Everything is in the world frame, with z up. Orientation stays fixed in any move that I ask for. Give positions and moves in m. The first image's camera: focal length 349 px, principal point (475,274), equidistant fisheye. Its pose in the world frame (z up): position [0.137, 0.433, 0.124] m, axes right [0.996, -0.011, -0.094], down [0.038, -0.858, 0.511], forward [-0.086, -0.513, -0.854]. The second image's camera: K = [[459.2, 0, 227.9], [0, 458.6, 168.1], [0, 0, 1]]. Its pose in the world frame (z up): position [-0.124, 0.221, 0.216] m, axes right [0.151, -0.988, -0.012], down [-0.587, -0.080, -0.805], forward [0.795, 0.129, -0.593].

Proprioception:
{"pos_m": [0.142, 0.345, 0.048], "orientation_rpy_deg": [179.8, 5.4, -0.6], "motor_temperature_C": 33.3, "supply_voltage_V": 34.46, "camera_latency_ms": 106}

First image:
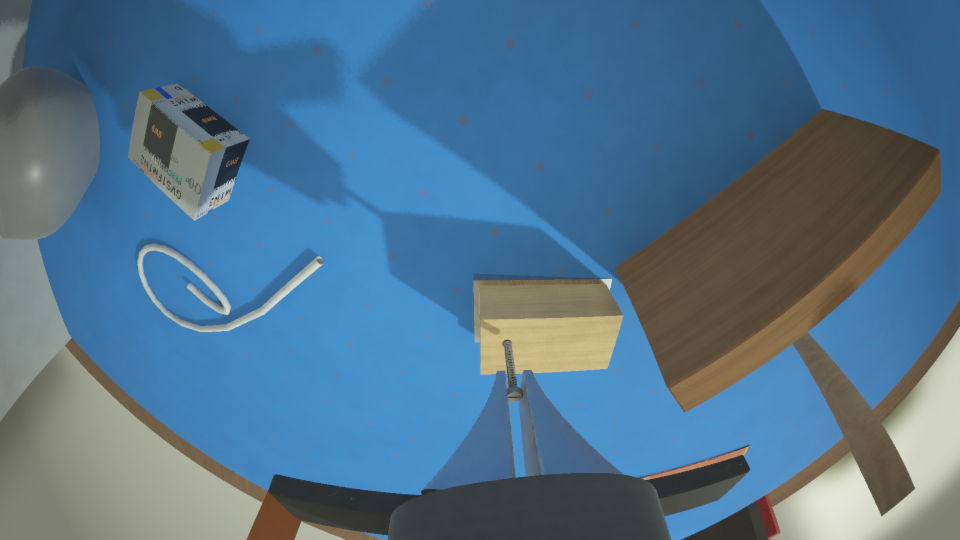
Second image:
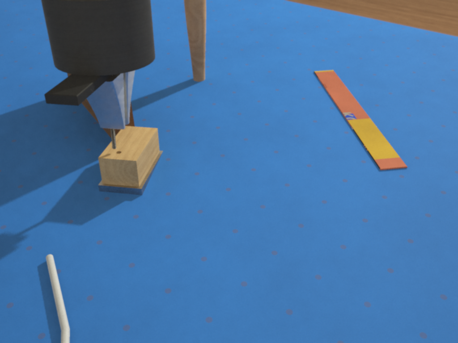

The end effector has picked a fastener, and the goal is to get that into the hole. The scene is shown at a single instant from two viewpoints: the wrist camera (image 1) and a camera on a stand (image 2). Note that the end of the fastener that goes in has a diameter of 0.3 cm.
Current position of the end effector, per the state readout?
[0.142, 0.345, 0.048]
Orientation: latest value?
[179.8, 5.4, -0.6]
